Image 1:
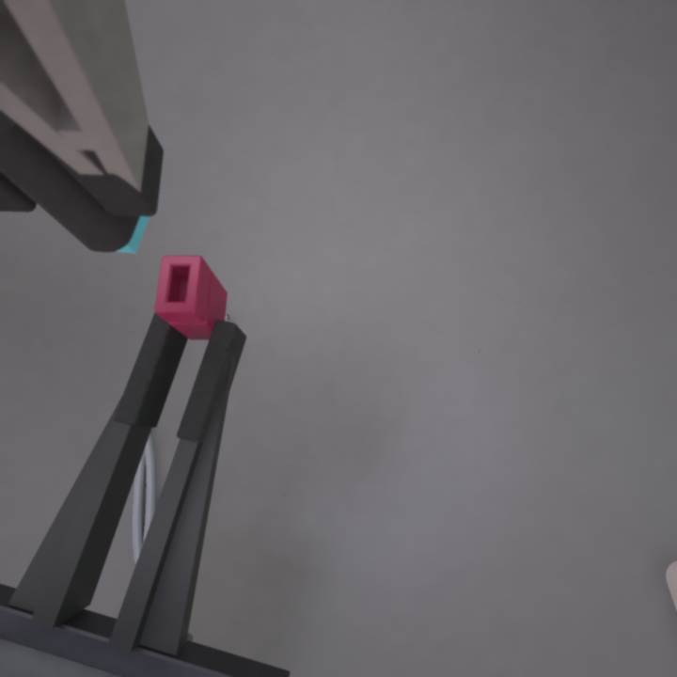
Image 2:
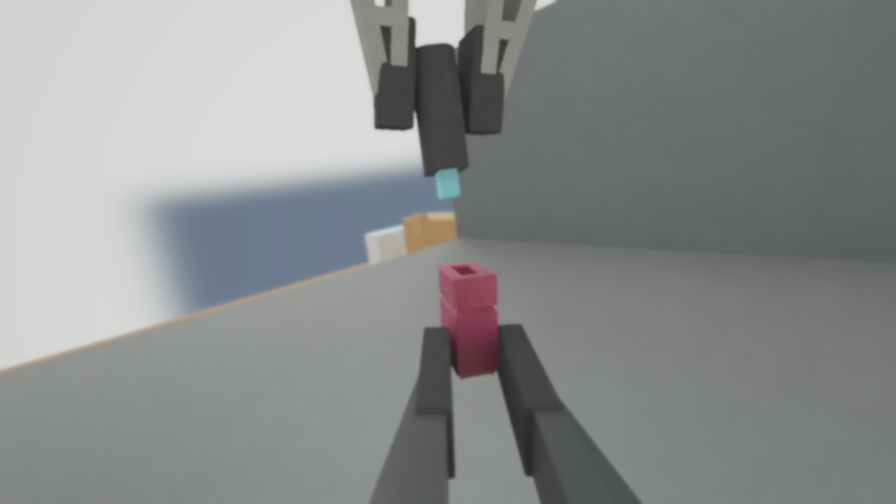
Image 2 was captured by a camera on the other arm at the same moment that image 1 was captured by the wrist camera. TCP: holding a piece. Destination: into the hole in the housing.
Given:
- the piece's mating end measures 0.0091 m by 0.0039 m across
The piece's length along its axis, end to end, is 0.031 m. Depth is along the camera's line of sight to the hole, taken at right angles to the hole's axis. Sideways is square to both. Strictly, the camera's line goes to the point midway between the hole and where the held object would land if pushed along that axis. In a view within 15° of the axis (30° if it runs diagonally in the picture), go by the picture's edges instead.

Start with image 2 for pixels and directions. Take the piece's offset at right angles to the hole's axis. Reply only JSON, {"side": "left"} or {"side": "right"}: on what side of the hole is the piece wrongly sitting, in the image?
{"side": "left"}
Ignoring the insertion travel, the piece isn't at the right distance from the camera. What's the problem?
It's too far from the camera.
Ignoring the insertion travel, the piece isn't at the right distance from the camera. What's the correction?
Bring it closer to the camera.
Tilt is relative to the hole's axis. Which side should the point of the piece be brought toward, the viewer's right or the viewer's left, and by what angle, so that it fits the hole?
The viewer's left, 5°
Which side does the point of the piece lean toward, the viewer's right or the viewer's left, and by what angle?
The viewer's right, 5°
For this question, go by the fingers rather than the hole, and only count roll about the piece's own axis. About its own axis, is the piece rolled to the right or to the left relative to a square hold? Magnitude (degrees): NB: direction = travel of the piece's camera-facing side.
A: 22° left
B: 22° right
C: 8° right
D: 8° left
D
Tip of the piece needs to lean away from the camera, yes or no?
Yes
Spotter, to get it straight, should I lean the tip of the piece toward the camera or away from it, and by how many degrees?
Away from the camera, 4°
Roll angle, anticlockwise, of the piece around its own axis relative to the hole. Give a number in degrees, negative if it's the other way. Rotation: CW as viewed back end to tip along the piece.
-7
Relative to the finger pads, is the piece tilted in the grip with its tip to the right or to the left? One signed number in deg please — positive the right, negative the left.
8
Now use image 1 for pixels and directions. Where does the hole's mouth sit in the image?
(178, 282)
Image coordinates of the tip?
(134, 234)
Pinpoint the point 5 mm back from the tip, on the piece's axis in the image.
(119, 218)
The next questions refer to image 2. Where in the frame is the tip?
(448, 197)
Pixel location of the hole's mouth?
(465, 269)
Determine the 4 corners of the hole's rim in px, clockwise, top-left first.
(451, 266), (468, 264), (480, 272), (462, 274)
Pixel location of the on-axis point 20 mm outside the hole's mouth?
(462, 182)
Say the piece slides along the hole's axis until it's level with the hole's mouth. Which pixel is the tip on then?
(451, 267)
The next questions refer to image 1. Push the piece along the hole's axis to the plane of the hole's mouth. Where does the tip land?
(169, 271)
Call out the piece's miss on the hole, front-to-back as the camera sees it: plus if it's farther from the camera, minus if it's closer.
+3.9 mm
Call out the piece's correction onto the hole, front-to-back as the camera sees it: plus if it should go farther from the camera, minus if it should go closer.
-3.9 mm
